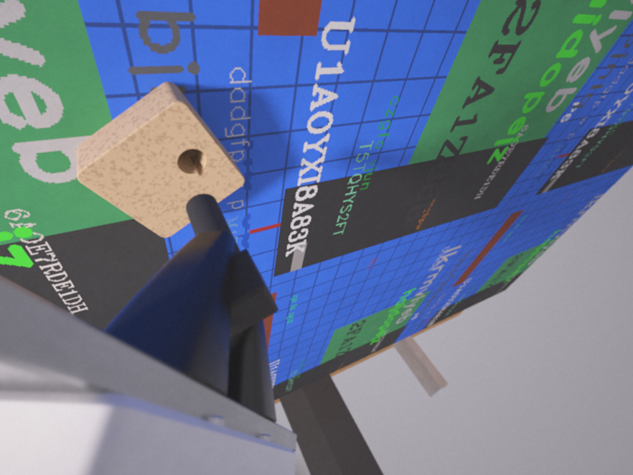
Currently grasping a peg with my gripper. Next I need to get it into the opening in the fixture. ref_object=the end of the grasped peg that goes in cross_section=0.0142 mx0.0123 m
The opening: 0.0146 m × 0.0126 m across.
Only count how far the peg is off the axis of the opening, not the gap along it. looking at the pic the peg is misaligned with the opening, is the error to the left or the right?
to the left
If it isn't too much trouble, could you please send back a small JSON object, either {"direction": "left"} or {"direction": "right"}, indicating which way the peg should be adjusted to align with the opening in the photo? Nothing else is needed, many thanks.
{"direction": "right"}
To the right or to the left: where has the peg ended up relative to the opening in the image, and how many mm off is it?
To the left, 3.6 mm
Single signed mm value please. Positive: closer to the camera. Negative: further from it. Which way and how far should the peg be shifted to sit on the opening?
3.3
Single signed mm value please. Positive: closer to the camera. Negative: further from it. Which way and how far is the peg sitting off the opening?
-3.3
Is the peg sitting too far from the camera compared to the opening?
Yes
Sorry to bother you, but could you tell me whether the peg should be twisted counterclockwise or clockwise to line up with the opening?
Counterclockwise
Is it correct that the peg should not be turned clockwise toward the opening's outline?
Yes
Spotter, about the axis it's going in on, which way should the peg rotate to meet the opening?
Counterclockwise
